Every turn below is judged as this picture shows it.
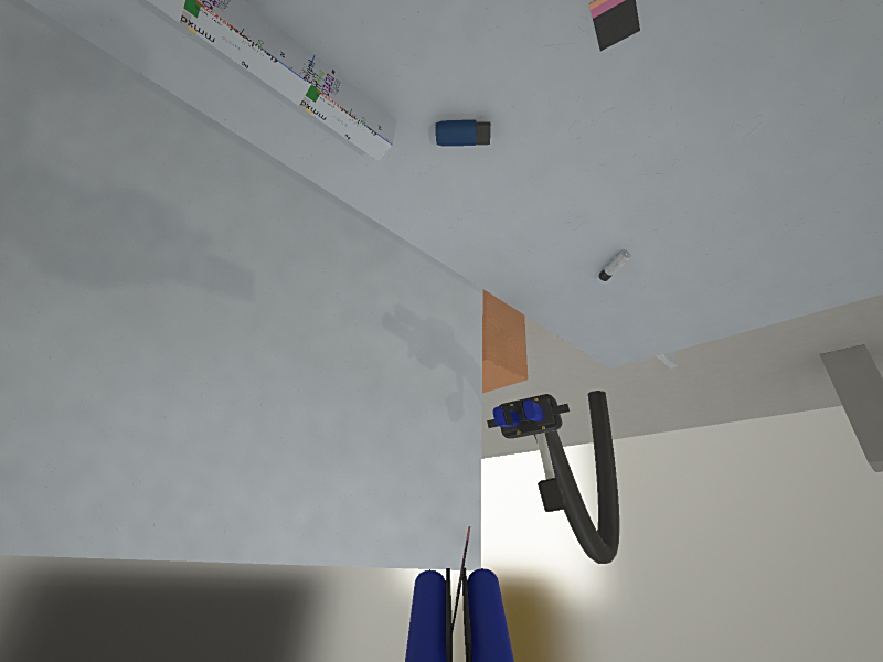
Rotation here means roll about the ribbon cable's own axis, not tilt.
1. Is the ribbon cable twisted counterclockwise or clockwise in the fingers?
clockwise
